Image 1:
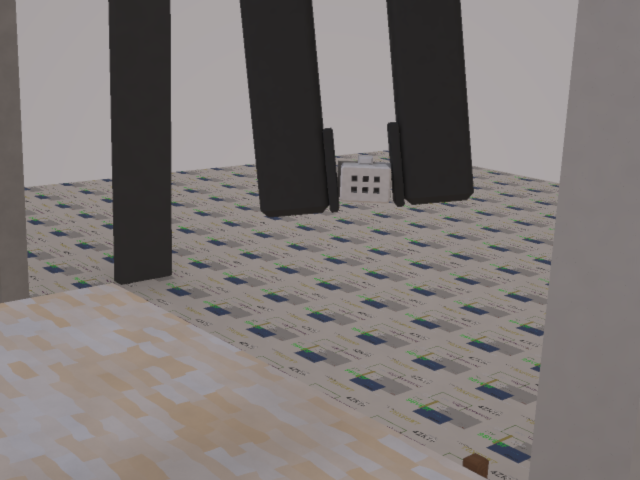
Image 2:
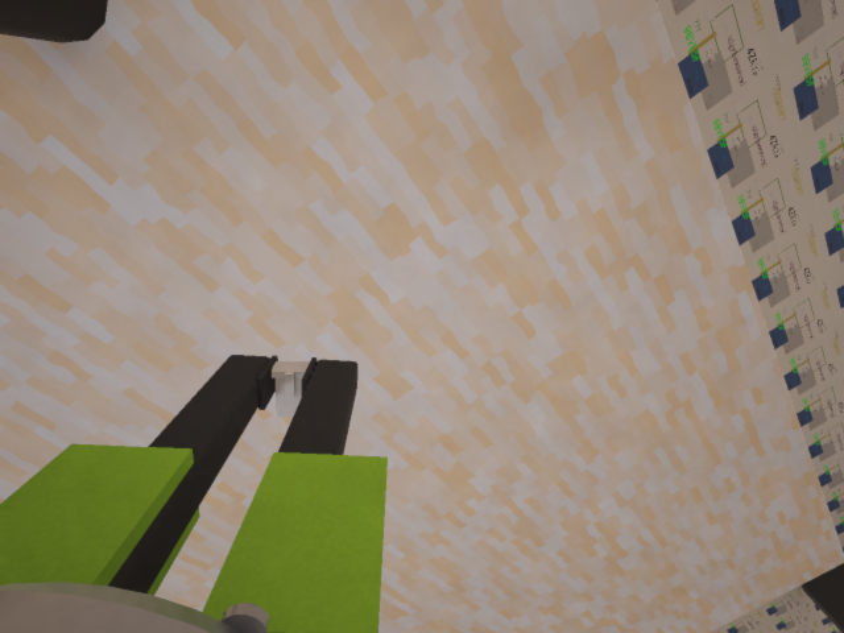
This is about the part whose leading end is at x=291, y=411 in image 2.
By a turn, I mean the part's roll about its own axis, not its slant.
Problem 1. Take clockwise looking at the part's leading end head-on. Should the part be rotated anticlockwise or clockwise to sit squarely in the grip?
anticlockwise
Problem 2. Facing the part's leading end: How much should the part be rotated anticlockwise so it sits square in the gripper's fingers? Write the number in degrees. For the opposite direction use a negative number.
7.5
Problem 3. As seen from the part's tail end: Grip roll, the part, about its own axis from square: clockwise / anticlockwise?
anticlockwise
